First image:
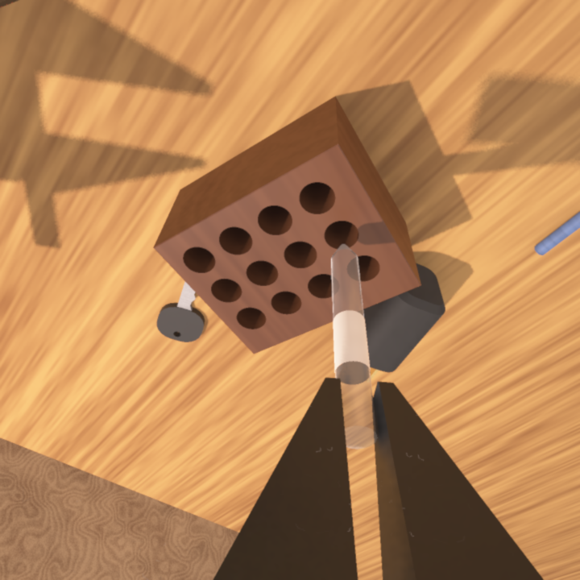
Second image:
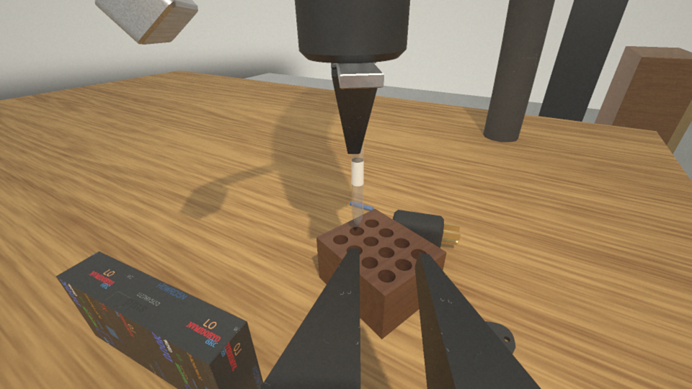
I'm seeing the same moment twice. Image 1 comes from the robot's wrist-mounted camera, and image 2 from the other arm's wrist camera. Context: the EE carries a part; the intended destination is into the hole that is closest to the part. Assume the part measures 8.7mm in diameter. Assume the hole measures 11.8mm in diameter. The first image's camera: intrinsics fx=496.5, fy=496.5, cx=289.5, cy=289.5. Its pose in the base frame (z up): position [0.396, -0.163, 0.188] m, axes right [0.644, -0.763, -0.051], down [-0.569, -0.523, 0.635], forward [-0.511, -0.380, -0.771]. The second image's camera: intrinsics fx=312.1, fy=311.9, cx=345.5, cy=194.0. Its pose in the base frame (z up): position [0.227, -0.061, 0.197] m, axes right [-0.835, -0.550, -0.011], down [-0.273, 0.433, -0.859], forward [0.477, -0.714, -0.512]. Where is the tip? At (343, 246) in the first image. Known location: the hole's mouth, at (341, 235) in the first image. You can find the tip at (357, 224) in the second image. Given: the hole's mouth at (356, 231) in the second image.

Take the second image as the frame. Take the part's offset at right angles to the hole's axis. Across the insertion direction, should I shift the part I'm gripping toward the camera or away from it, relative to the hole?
I should shift it toward the camera.
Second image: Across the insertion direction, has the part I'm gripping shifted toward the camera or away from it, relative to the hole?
It has shifted away from the camera.
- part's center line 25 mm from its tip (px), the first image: (346, 294)
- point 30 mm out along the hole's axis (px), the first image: (344, 291)
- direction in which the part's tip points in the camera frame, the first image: [0.04, -0.63, 0.77]
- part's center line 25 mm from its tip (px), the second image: (357, 197)
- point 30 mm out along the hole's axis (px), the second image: (357, 199)
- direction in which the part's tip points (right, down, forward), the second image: [0.02, 0.86, 0.51]
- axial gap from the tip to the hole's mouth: 6.0 mm
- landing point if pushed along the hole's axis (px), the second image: (357, 230)
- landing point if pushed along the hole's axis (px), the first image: (342, 236)
